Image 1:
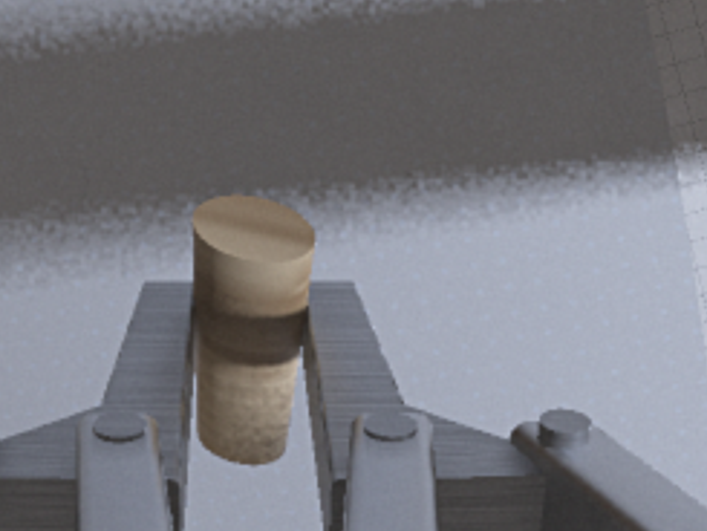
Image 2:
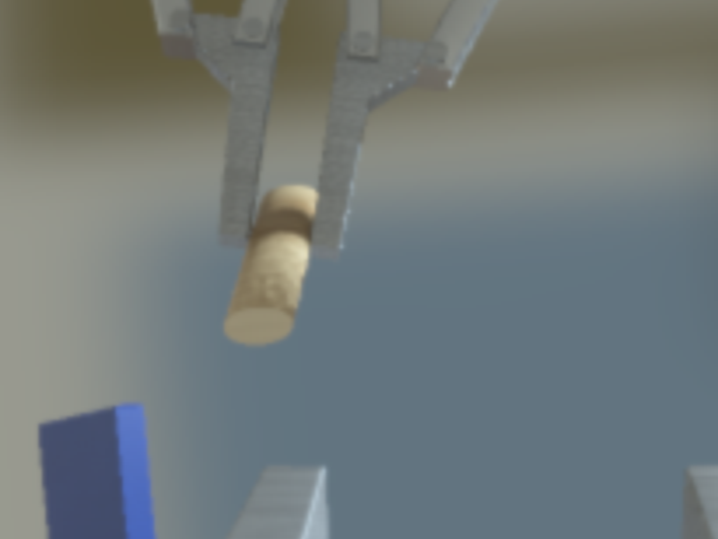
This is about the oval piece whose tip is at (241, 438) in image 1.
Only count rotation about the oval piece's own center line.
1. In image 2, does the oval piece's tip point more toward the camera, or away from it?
toward

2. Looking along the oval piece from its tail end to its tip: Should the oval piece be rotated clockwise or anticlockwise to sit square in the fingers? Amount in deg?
15° anticlockwise

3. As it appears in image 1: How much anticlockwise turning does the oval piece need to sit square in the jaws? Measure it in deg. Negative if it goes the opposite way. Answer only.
15

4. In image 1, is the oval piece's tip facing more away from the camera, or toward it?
away
